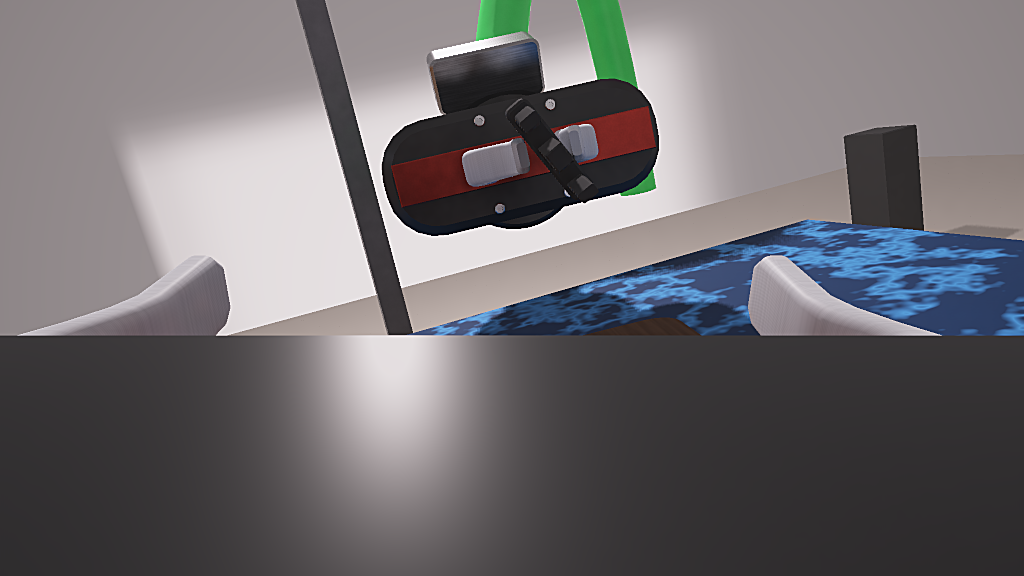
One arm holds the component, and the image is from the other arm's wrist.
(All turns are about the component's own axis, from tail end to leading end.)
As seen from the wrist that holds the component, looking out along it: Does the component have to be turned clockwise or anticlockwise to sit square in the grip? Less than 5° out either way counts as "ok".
Anticlockwise
